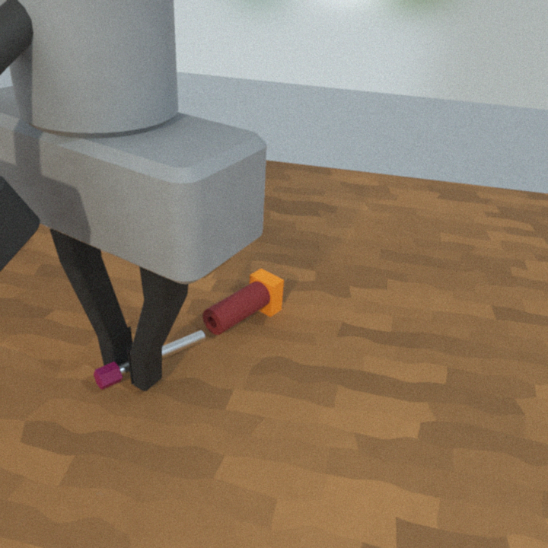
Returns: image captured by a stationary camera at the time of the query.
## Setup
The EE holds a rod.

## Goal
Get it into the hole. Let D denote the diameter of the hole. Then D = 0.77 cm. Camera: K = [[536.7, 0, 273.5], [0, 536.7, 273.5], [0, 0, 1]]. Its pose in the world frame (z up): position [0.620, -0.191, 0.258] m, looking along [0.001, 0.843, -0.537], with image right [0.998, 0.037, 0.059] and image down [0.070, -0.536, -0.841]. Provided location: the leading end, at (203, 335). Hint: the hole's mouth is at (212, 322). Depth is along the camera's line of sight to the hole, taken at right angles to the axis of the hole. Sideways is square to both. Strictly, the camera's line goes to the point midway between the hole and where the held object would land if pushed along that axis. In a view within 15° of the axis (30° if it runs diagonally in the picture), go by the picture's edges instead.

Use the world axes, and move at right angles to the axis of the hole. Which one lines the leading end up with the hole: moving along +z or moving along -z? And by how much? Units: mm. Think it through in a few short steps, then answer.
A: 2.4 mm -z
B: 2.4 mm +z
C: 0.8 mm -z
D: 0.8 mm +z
Move down in the image ≈ -3.8 mm, along [0.58, -0.46, -0.67]
Move farther from the camera ≈ 0.2 mm, along [-0.53, 0.42, -0.74]
z: -3.8 × -0.67 + 0.2 × -0.74 = 2.4 mm
Answer: B
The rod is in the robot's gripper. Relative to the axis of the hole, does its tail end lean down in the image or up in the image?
Up
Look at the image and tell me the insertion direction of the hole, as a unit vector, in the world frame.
[0.62, 0.78, 0.00]
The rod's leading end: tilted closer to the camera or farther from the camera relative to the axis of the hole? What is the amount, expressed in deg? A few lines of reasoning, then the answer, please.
If it were straight, the rod would be seen about 58° from end-on
It's seen about 65° from end-on
Its tail end leans 65 - 58 = 7° farther from the camera, so its leading end points closer to the camera
Answer: 7 degrees closer
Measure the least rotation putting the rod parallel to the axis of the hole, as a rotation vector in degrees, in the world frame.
[1, 0, 10]
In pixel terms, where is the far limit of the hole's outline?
(209, 324)
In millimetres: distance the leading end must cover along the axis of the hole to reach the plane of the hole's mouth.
10.1 mm
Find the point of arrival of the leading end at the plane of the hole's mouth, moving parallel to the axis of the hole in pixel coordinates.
(215, 327)
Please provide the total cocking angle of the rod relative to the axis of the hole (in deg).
10
